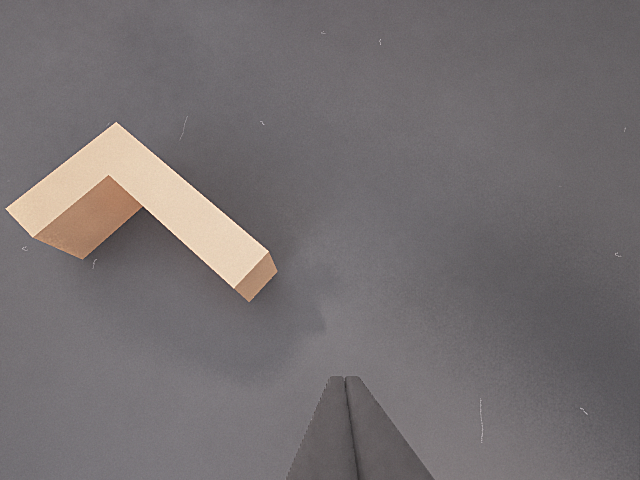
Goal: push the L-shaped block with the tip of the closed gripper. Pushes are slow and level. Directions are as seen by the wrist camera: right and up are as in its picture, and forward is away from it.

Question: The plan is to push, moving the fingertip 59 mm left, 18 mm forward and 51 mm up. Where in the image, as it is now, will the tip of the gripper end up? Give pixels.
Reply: (209, 250)

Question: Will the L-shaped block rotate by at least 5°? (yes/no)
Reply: no
